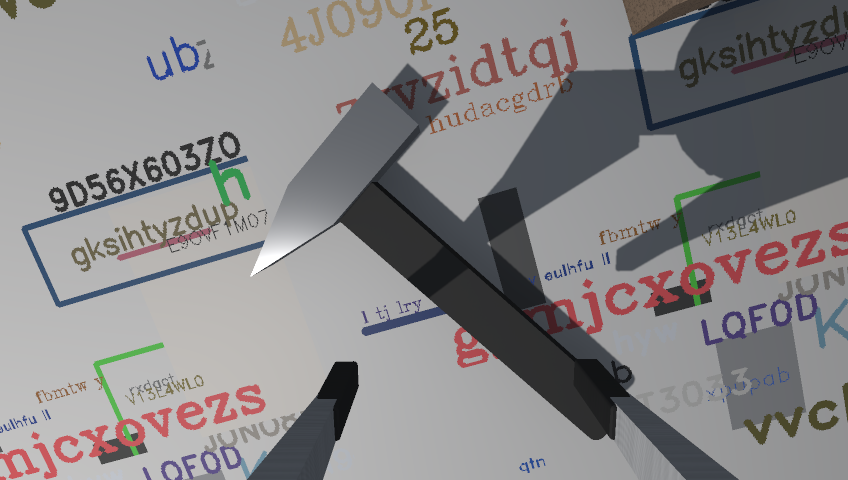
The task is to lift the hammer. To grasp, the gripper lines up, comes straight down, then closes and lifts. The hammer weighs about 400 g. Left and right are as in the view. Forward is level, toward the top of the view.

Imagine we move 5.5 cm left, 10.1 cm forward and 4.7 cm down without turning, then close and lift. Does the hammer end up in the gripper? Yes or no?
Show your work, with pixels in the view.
Open fingertips: [245, 98] and [416, 94]
Their height above the table: 1.4 cm
Way in: clear.
The fingers overlap it by 1.1 cm from their tips.
They only catch its edge, so the first finger pushes it aside.
Answer: No

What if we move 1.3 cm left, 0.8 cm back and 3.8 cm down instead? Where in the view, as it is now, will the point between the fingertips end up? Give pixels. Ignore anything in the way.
[429, 349]

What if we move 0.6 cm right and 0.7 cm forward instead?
[483, 353]

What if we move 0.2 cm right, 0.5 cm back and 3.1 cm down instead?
[462, 348]
